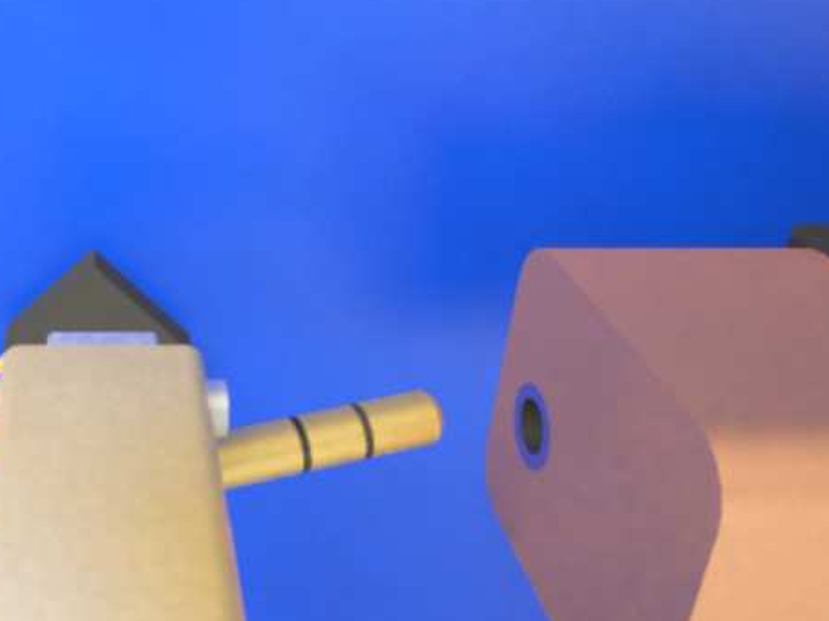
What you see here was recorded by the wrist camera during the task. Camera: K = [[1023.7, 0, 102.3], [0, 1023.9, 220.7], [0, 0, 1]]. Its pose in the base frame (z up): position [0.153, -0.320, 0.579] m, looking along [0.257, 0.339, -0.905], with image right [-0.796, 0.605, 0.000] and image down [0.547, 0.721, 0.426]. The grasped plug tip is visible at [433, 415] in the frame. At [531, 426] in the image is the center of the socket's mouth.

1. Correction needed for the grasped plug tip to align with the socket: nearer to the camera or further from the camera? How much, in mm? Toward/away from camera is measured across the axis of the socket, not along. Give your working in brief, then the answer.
Tip at [433, 415], socket at [531, 426]
Gap along the axis ≈ 14.8 mm
Pushed straight in, it lands at [559, 415]
Its miss has a component of 29.0 px nearer to the camera
Scale that way ≈ 3.5 px/mm
Offset = 29.0 / 3.5 = 8.3 mm
Answer: Further, 8.3 mm
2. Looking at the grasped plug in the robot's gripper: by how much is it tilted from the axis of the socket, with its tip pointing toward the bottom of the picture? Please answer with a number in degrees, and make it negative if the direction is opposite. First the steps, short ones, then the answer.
Tip at [433, 415]
20 mm back along its center line: [272, 450]
If it were straight, that would be at [263, 415]
The difference has a component of 34.6 px toward the bottom of the picture
At about 8.83 px/mm, that's 34.6 / 8.83 = 3.9 mm
Its back end leans asin(3.9 / 20) = 11° that way, so its tip points toward the top of the picture
Answer: -11
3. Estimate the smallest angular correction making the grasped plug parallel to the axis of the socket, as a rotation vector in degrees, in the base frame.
[7, 10, -5]
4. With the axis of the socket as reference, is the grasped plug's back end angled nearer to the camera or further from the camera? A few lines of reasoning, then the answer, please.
If it were straight, the grasped plug would be seen about 72° from end-on
It's seen about 66° from end-on
Its back end leans 72 - 66 = 6° nearer to the camera, so its tip points further from the camera
Answer: Nearer
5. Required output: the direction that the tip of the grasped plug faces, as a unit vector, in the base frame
[-0.83, 0.52, -0.21]
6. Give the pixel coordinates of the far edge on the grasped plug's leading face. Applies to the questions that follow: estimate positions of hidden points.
[425, 415]
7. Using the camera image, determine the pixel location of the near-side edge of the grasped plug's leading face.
[442, 414]
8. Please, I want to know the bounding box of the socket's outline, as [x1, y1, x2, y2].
[520, 397, 543, 455]
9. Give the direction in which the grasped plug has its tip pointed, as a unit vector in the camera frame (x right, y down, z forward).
[0.97, -0.17, 0.15]
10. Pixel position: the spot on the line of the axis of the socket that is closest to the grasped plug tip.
[413, 426]
